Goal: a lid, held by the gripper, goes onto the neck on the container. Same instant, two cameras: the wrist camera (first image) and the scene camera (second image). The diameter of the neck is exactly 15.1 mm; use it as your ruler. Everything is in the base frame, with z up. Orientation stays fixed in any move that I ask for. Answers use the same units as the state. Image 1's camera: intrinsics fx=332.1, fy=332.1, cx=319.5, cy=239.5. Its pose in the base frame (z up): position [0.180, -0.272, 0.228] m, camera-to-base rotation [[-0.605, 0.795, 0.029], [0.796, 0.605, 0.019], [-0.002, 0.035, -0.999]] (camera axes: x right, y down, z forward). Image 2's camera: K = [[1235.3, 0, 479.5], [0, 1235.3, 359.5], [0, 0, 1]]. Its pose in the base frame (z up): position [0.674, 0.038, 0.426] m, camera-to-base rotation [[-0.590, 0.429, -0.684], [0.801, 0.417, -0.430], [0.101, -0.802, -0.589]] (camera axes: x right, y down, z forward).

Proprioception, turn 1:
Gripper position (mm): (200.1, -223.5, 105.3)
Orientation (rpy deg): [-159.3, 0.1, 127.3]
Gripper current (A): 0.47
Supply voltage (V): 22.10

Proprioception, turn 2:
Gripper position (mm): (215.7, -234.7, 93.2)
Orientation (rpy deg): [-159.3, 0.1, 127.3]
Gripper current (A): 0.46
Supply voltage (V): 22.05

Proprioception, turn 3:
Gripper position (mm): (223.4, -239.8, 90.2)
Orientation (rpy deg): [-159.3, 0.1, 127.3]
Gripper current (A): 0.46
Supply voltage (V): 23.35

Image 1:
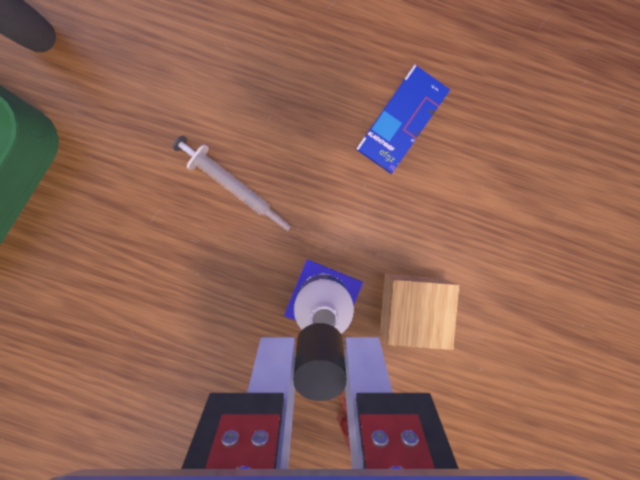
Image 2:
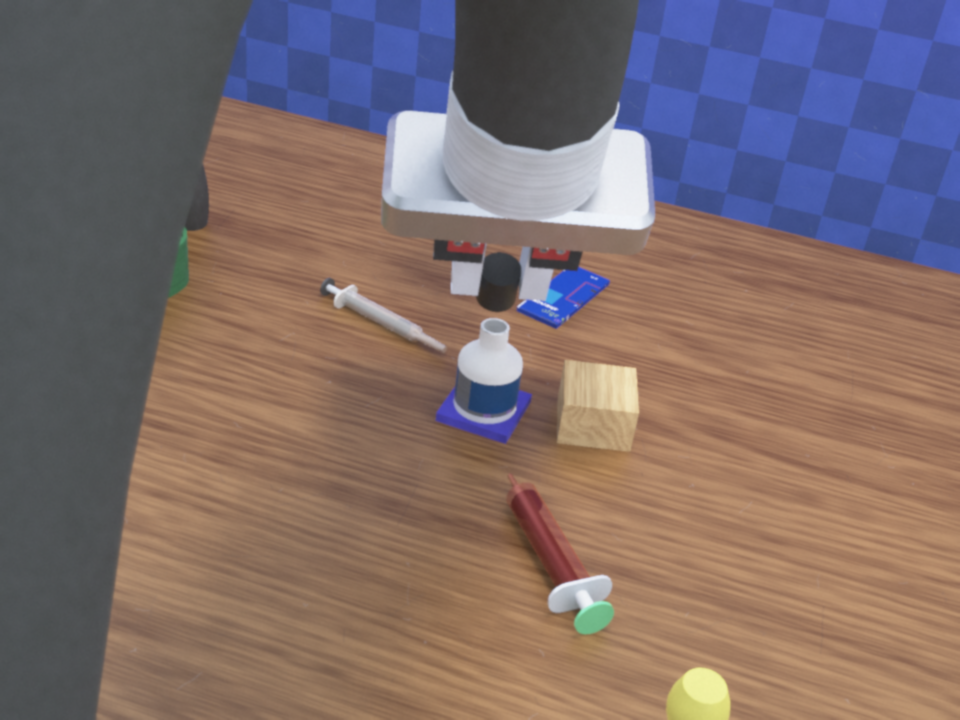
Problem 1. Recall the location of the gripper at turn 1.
(200.1, -223.5, 105.3)
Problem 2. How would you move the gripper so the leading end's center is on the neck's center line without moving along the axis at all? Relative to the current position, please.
(-4.1, -0.4, 0.0)
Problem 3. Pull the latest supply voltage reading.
23.35 V
